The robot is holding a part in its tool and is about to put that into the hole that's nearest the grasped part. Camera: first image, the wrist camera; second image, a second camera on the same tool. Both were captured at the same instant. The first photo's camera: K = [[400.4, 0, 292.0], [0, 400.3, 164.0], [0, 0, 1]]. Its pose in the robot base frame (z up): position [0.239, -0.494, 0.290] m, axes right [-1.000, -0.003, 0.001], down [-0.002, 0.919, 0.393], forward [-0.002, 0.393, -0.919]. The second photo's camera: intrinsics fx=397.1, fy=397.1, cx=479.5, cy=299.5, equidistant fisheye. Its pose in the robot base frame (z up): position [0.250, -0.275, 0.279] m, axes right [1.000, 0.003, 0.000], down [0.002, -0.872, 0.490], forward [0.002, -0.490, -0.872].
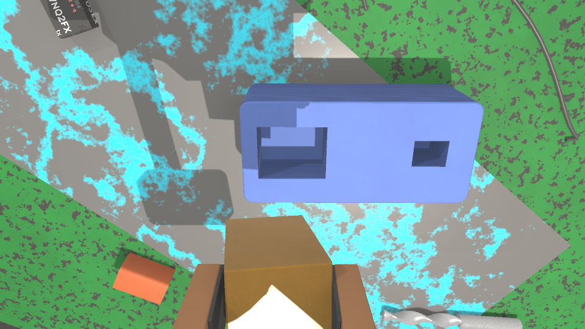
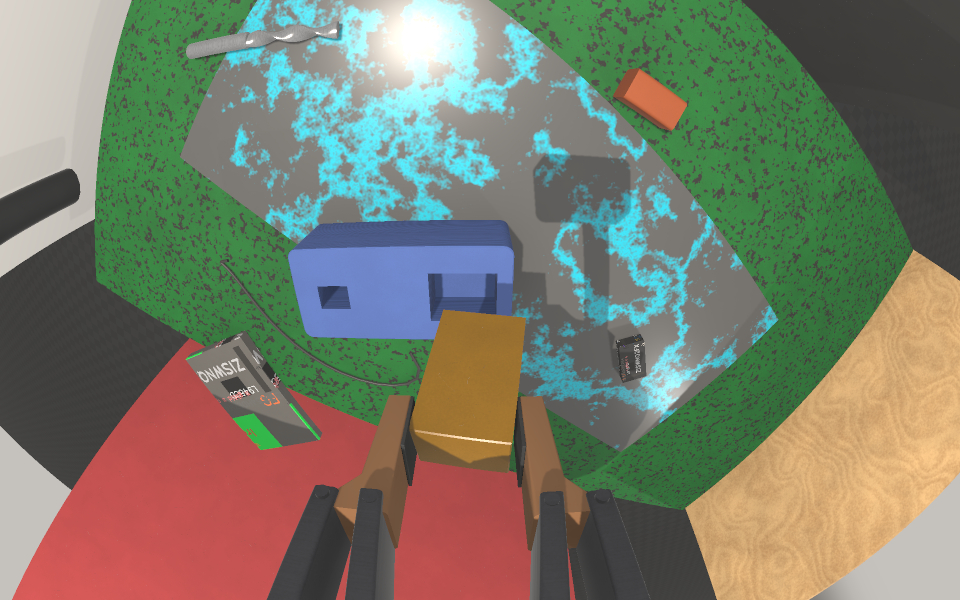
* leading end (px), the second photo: (484, 333)
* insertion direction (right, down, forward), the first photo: [0.00, -0.39, 0.92]
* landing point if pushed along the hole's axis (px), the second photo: (483, 269)

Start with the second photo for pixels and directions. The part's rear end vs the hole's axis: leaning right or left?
left

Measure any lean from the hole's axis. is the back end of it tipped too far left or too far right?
left
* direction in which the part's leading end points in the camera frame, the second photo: [0.15, -0.69, 0.71]
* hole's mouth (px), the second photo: (462, 297)
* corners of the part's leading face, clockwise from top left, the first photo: (227, 220), (300, 215), (301, 268), (229, 273)
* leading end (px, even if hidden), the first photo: (265, 244)

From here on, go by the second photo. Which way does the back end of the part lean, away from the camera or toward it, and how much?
Away from the camera, 15 degrees.

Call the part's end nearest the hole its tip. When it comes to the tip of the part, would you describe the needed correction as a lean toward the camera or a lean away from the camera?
Away
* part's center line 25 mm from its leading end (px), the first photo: (270, 264)
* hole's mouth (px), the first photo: (292, 153)
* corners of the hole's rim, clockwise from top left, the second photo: (427, 273), (497, 273), (496, 321), (430, 320)
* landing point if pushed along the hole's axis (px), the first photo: (271, 182)
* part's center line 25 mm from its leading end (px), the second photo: (476, 377)

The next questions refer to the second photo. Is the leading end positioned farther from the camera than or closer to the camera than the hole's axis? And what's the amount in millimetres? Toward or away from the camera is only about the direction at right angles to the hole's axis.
20.6 mm closer

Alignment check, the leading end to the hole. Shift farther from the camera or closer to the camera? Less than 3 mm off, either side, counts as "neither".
farther
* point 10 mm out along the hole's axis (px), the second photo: (462, 305)

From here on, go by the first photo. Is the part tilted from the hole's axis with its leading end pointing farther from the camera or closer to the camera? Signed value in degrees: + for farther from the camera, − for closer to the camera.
15

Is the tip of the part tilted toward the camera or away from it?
away
